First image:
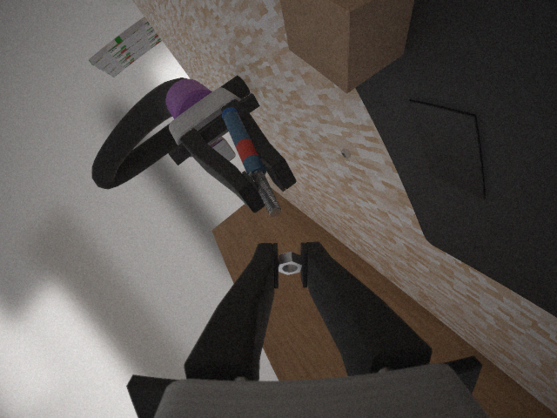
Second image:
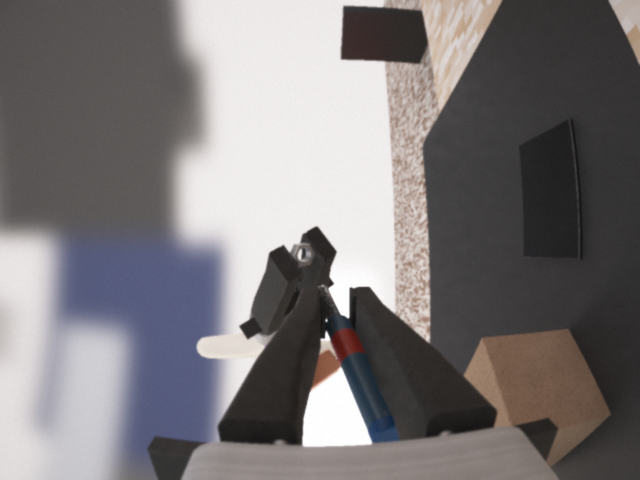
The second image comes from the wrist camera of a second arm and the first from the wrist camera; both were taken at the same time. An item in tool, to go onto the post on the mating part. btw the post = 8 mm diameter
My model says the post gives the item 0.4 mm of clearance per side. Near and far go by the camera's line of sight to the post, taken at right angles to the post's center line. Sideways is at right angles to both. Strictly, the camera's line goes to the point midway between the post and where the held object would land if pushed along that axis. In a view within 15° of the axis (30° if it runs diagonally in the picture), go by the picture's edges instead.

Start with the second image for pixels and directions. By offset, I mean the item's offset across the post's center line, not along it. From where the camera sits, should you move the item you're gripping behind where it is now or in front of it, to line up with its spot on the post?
Behind
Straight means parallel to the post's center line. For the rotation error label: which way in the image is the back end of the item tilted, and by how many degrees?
Left, 20°
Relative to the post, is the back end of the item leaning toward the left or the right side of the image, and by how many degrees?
Toward the left side, 20 degrees
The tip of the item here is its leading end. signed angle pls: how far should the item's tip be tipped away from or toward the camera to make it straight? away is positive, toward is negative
+7°
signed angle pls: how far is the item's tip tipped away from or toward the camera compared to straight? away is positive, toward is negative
-7°
